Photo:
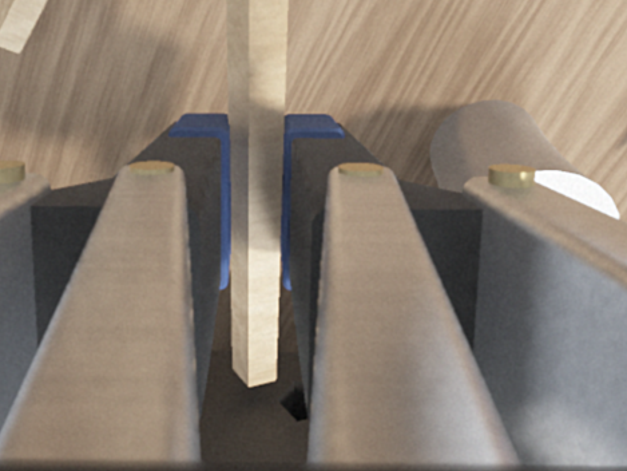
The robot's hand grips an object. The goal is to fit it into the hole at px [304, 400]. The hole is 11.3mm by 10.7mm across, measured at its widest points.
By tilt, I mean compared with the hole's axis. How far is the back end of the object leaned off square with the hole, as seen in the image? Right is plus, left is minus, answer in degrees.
-2°
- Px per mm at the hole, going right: 4.7
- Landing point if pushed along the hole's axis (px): [255, 385]

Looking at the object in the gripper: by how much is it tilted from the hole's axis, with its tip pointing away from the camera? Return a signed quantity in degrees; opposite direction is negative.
4

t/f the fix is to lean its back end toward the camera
false
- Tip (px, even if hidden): [256, 370]

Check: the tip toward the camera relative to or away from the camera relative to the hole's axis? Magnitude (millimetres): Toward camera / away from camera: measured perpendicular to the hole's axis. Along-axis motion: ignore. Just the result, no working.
Away, 3 mm

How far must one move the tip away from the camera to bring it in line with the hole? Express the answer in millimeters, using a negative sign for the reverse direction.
-3

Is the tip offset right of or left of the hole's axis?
Left
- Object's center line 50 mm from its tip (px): [258, 183]
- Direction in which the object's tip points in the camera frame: [0.00, 0.81, 0.59]
